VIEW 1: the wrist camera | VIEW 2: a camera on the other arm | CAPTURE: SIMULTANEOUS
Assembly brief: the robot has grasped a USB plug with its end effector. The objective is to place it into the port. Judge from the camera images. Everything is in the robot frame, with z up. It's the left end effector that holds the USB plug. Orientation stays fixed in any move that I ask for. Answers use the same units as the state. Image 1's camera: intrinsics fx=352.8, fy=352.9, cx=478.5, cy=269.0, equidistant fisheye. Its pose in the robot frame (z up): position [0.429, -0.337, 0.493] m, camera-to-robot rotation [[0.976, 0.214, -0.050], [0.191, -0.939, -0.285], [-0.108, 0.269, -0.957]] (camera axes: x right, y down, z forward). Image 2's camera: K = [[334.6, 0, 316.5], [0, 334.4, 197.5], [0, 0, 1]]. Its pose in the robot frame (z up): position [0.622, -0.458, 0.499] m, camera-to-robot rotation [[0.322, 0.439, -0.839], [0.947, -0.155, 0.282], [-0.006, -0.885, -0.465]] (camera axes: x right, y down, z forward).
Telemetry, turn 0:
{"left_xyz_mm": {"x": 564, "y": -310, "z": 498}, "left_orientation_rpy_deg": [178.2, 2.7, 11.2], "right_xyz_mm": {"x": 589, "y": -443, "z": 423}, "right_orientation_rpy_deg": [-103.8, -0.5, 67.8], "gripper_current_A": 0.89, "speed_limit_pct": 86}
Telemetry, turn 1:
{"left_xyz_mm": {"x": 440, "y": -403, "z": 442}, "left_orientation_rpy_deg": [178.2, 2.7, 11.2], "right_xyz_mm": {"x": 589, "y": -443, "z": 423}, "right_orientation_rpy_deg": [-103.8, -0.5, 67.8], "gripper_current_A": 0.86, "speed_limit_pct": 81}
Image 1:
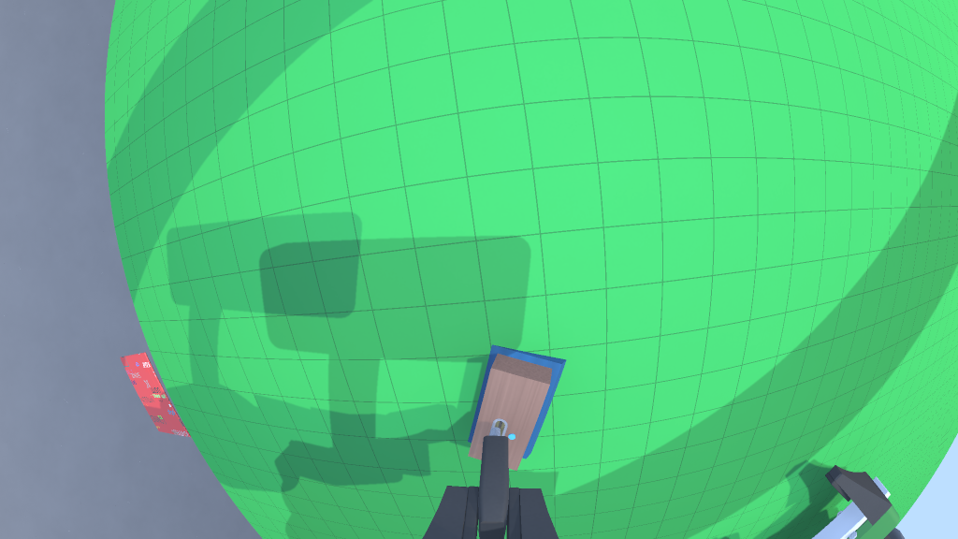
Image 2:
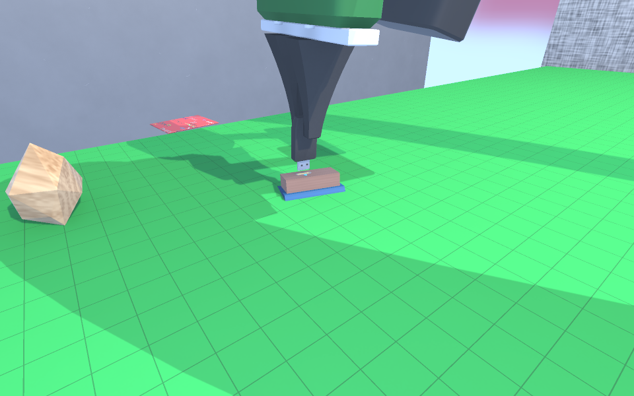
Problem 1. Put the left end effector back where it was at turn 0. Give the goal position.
{"x": 564, "y": -310, "z": 498}
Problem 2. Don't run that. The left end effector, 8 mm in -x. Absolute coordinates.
{"x": 432, "y": -403, "z": 442}
